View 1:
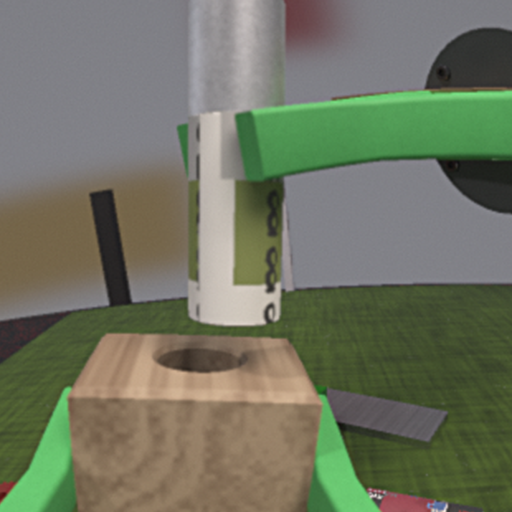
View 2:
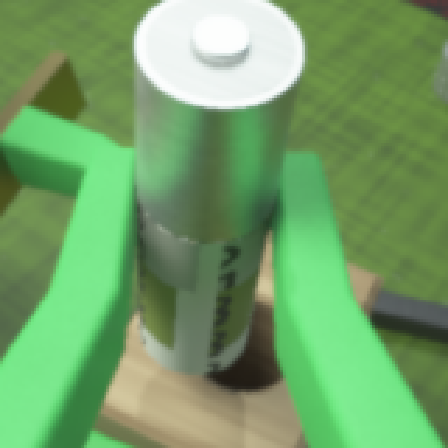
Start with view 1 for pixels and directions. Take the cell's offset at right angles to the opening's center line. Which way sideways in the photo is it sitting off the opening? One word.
right
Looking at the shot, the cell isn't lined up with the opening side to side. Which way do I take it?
Left
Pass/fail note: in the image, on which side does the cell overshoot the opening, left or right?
Right
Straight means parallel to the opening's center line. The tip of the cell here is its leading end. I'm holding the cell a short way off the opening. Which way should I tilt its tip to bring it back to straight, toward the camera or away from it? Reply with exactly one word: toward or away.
away
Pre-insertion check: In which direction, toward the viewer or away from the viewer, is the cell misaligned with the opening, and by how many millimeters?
Toward the viewer, 7 mm
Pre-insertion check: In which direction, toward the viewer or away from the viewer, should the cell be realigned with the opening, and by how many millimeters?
Away from the viewer, 7 mm
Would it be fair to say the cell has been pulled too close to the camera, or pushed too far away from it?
pulled
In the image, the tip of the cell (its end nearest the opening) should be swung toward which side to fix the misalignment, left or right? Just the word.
left
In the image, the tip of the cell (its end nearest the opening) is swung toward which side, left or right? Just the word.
right
